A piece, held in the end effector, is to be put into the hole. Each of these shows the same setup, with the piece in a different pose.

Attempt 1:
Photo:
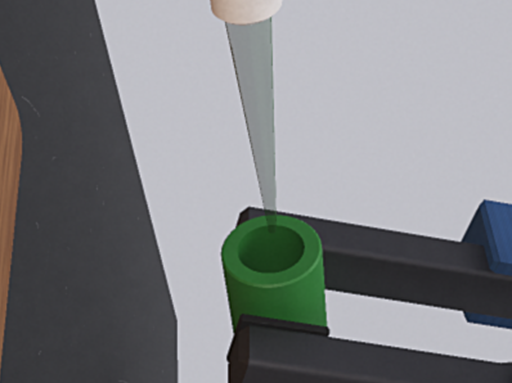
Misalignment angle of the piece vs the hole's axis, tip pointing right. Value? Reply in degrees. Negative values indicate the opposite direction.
0
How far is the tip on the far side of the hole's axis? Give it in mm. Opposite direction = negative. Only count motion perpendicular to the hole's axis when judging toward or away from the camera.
3
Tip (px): (272, 230)
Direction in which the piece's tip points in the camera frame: [0.11, 0.76, 0.64]

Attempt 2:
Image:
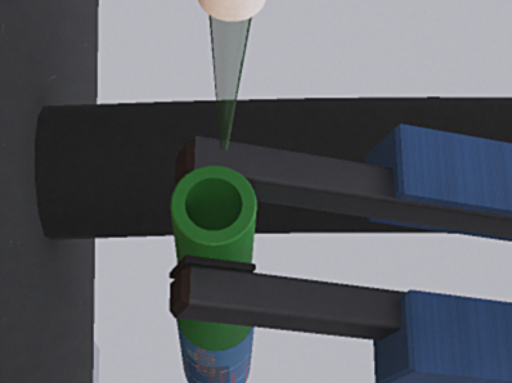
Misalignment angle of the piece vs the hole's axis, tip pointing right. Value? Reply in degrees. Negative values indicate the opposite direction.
-1
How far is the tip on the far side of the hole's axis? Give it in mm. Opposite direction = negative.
4
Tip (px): (223, 147)
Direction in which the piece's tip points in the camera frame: [-0.03, 0.49, 0.87]

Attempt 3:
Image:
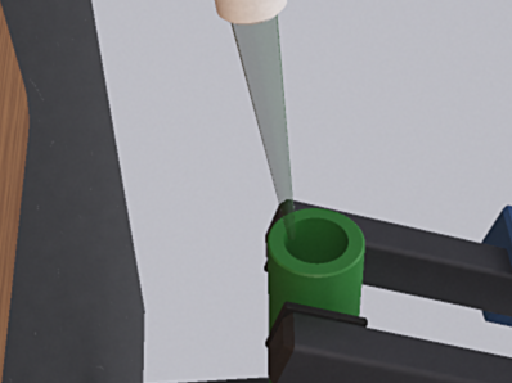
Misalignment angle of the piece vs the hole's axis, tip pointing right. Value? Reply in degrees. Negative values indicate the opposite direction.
8
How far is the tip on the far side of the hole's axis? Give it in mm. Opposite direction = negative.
-7
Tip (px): (292, 237)
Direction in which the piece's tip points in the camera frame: [0.17, 0.78, 0.61]

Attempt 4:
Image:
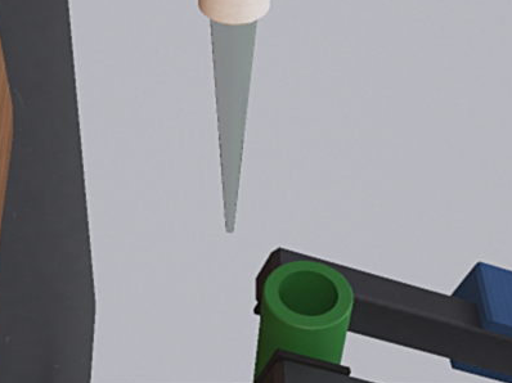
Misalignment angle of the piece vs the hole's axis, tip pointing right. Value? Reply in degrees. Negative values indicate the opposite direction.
2
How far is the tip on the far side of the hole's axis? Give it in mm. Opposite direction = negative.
-9
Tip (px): (229, 230)
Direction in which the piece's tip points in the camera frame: [-0.01, 0.76, 0.65]

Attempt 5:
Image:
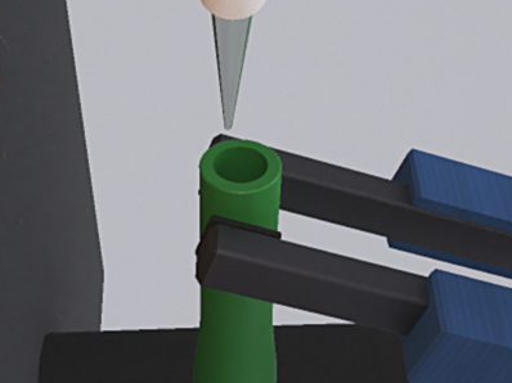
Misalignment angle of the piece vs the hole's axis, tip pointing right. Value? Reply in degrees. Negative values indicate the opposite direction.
-1
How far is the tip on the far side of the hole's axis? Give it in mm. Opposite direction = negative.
-15
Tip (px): (228, 126)
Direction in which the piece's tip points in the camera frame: [-0.02, 0.41, 0.91]

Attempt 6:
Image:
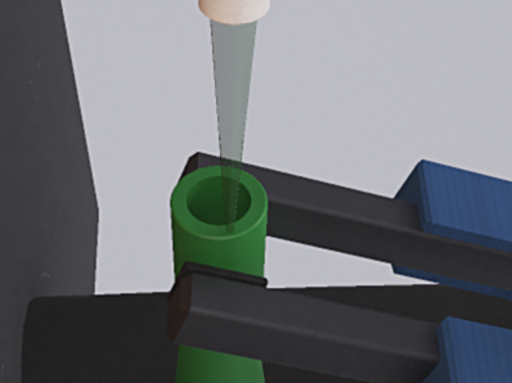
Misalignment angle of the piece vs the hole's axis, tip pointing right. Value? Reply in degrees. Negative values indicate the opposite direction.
-1
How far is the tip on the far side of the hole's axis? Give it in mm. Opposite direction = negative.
-8
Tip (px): (229, 230)
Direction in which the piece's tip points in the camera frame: [-0.01, 0.76, 0.65]
